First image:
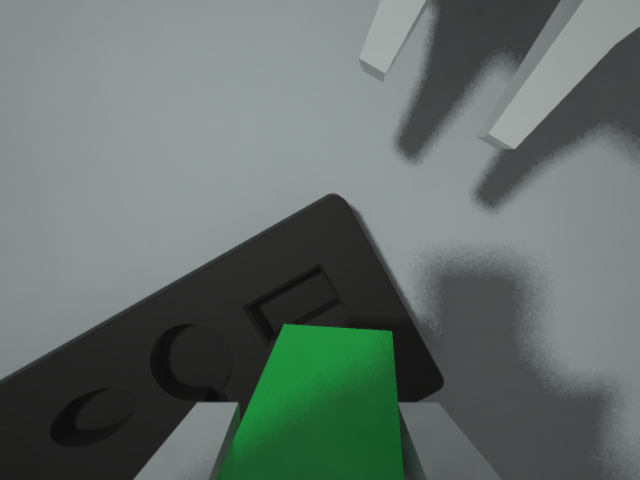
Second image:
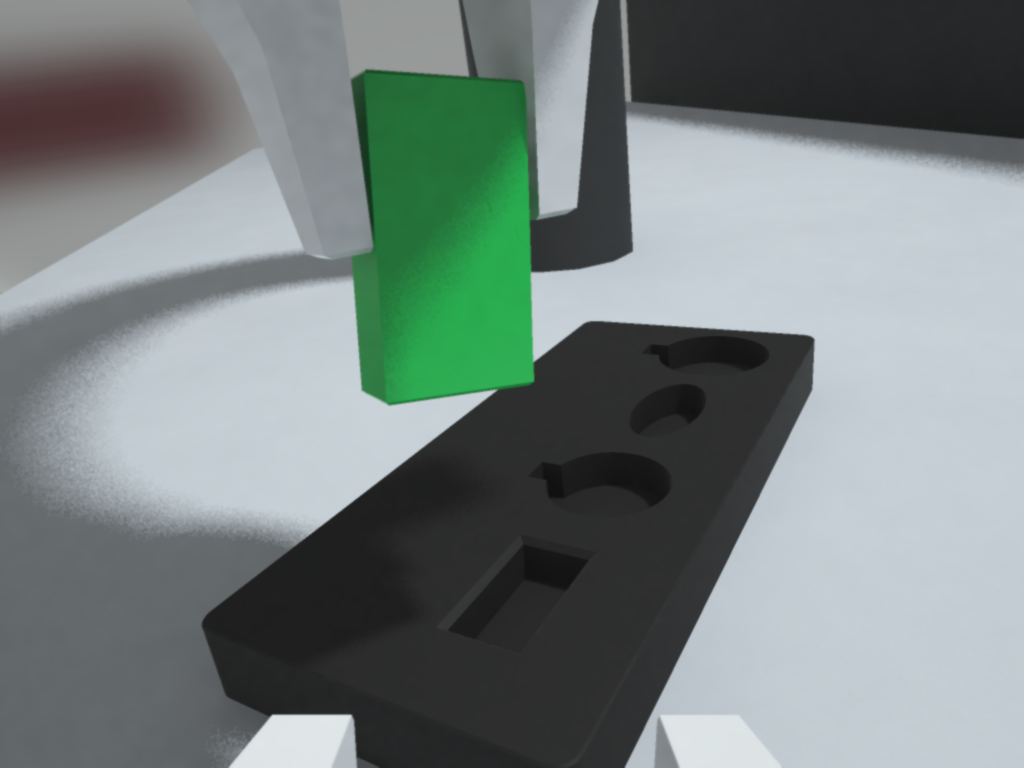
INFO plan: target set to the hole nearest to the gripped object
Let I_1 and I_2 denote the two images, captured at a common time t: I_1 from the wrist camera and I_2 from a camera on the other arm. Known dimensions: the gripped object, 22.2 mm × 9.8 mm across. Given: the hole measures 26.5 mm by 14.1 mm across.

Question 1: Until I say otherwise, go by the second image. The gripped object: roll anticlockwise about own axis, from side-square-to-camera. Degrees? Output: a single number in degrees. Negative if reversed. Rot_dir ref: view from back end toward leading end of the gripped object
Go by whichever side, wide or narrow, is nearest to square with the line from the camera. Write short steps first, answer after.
Across its leading end, its midline runs from [377, 399] to [513, 380]
Square to the camera, that would run from [373, 393] to [523, 385]
So it's rolled about 25° anticlockwise
So: 25
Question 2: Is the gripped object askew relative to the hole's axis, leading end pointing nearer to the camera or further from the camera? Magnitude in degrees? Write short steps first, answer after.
If it were straight, the gripped object would be seen about 68° from end-on
It's seen about 78° from end-on
Its back end leans 78 - 68 = 10° further from the camera, so its leading end points nearer to the camera
So: Nearer, 10°
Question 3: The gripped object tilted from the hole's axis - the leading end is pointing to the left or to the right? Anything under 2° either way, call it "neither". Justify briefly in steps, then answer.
Leading end at [448, 389]
30 mm back along its center line: [437, 169]
If it were straight, that would be at [414, 172]
The difference has a component of 22.8 px to the right
At about 7.74 px/mm, that's 22.8 / 7.74 = 2.9 mm
Its back end leans asin(2.9 / 30) = 6° that way, so its leading end points to the left
So: Left
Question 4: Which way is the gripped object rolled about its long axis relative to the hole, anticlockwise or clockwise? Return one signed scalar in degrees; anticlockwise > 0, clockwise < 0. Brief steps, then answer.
Across its leading end, its midline runs from [377, 399] to [513, 380]
Matched to the hole, that would run from [401, 405] to [489, 376]
So it's rolled about 29° clockwise
So: -29
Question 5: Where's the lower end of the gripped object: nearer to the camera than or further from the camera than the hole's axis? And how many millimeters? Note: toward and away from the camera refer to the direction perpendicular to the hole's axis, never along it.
Nearer, 10.3 mm
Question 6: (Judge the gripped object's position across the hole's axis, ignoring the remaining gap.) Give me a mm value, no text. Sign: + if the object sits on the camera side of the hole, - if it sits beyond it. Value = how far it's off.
10.3
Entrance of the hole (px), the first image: [293, 306]
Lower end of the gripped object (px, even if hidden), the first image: [337, 347]
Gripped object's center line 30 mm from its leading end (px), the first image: [317, 467]
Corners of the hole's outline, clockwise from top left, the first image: [246, 308], [318, 268], [340, 305], [269, 344]
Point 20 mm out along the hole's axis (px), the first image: [291, 331]
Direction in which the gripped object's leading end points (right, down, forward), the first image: [0.14, -0.29, 0.95]
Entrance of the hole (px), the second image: [520, 588]
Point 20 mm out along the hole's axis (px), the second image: [507, 490]
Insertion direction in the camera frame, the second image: [0.12, 0.91, 0.39]
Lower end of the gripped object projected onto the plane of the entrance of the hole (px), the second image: [487, 633]
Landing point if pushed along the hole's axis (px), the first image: [326, 286]
